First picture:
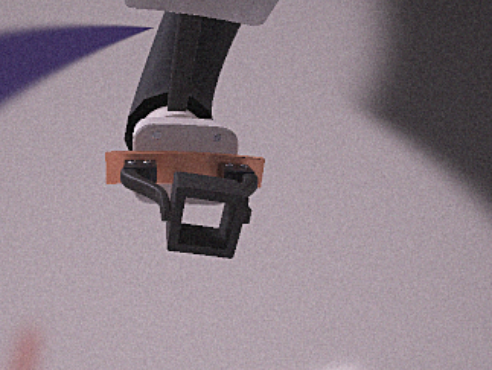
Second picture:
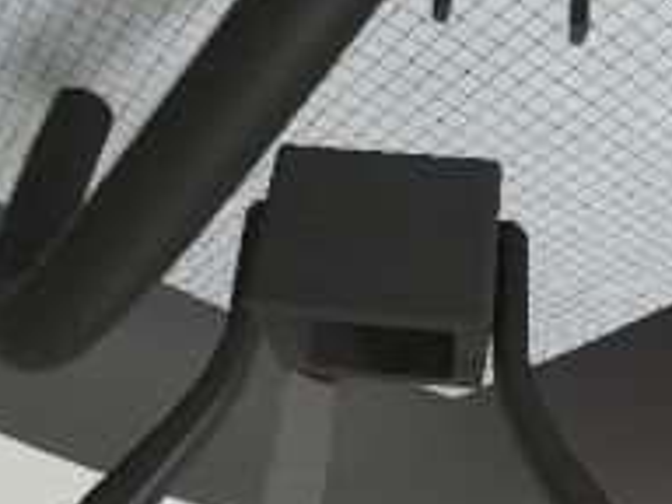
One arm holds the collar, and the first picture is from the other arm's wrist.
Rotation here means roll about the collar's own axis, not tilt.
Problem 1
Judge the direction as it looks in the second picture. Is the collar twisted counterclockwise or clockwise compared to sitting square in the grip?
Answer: counterclockwise

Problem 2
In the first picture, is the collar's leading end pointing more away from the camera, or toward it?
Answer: toward
